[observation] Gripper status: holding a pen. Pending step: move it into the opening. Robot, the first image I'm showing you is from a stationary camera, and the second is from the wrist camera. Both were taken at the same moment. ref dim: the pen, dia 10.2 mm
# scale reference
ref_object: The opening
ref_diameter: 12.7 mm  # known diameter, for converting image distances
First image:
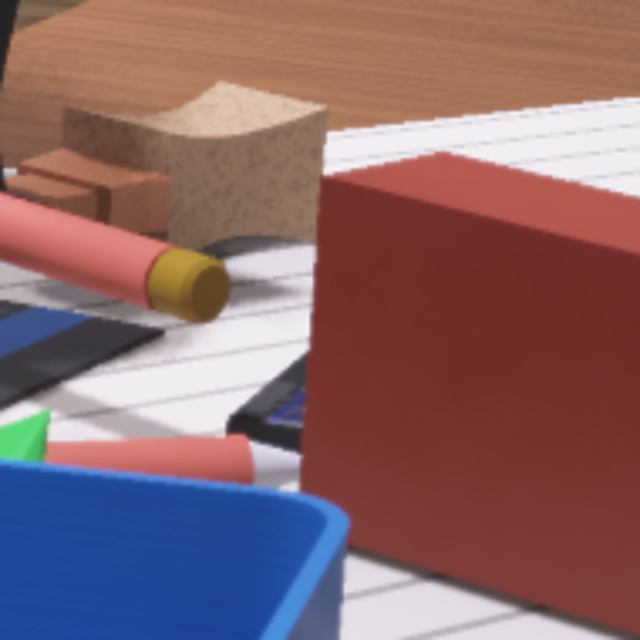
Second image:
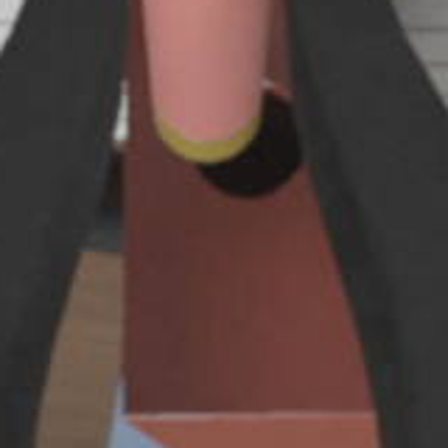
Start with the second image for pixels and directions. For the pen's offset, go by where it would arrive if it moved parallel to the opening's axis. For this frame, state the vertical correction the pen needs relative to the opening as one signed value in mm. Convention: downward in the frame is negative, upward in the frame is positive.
+3.8 mm
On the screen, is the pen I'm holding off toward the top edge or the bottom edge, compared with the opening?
bottom
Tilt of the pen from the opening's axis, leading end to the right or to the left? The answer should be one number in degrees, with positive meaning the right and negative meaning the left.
-6
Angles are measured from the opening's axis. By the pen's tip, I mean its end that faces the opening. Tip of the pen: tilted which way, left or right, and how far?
6° to the left
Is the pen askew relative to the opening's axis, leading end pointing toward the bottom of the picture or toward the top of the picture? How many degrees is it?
Down, 1 degree
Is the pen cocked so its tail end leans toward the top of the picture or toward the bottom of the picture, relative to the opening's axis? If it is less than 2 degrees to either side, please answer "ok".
ok
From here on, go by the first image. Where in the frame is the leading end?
(210, 292)
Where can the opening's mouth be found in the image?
(364, 358)
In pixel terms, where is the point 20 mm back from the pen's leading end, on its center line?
(121, 265)
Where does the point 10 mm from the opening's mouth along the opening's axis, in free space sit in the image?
(311, 343)
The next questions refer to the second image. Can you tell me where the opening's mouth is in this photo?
(248, 139)
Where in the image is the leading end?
(207, 110)
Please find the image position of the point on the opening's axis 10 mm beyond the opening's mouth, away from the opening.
(239, 117)
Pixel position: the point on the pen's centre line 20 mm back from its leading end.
(207, 52)
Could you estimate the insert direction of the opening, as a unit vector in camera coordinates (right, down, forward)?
[0.11, 0.37, 0.92]
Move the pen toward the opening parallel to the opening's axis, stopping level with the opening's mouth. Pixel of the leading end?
(237, 174)
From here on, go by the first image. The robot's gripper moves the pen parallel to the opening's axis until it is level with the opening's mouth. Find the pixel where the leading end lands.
(361, 334)
